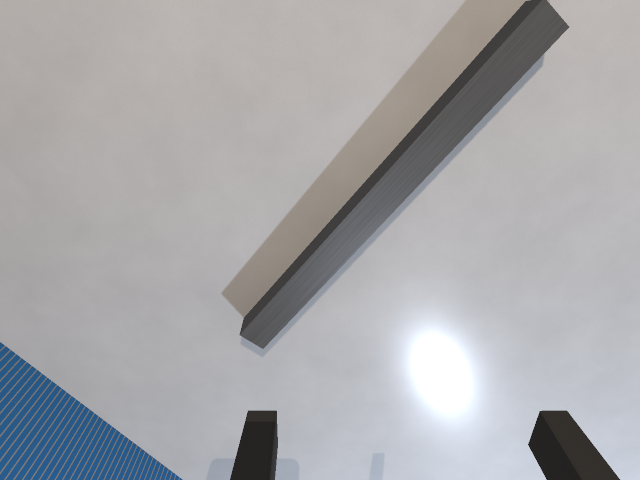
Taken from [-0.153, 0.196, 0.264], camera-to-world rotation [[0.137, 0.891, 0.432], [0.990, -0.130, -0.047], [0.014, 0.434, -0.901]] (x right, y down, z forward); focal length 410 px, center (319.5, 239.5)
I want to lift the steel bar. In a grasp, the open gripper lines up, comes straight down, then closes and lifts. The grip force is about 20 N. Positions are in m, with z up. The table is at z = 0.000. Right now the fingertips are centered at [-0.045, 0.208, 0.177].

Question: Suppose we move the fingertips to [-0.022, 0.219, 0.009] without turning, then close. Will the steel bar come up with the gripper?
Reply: No

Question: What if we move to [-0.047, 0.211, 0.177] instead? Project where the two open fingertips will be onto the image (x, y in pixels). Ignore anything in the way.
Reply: [283, 421] and [542, 421]

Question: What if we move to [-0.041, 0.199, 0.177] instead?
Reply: [250, 440] and [502, 440]
